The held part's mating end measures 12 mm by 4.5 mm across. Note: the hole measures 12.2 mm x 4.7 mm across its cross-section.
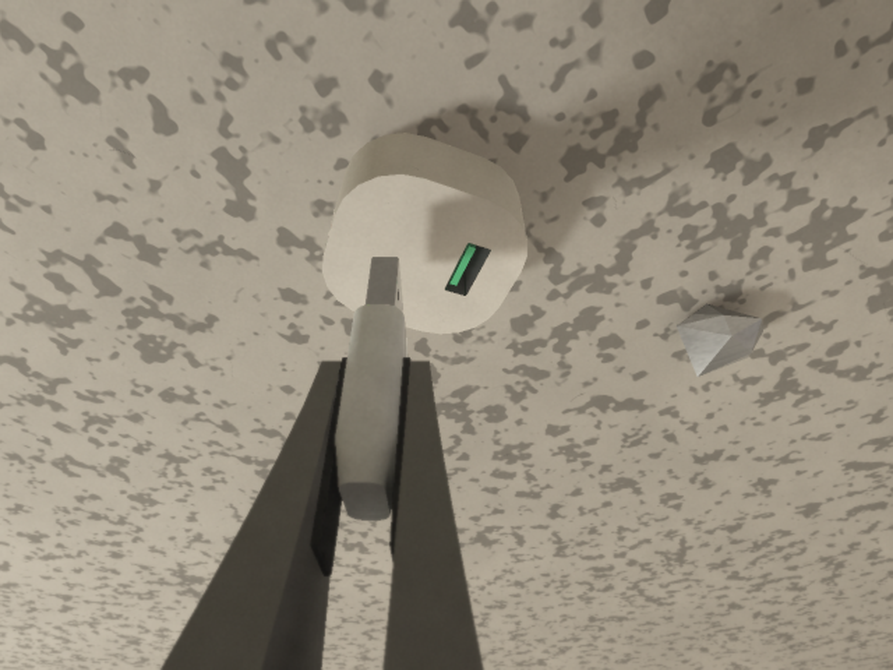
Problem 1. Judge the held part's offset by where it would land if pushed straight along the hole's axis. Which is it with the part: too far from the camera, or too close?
Too close to the camera, 4.3 mm.

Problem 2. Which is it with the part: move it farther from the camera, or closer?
Move it farther from the camera, 4.3 mm.

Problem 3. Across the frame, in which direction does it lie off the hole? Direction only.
left

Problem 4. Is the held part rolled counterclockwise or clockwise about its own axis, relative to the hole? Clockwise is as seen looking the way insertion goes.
Counterclockwise

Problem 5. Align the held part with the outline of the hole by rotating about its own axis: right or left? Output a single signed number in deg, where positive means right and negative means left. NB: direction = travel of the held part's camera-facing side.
21.1

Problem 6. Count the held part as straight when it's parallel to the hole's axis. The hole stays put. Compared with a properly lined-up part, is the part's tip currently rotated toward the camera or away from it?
The tip is rotated 4.1° toward the camera.

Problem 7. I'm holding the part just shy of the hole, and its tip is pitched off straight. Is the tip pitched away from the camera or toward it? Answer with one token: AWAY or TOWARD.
TOWARD
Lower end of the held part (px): (388, 282)
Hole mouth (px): (466, 270)
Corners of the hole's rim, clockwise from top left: (467, 242), (491, 249), (466, 296), (443, 290)
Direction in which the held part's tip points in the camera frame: [0.00, -0.77, 0.64]
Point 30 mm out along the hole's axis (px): (473, 396)
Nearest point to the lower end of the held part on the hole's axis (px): (468, 303)
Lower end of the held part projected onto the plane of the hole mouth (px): (391, 249)
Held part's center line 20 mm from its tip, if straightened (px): (378, 371)
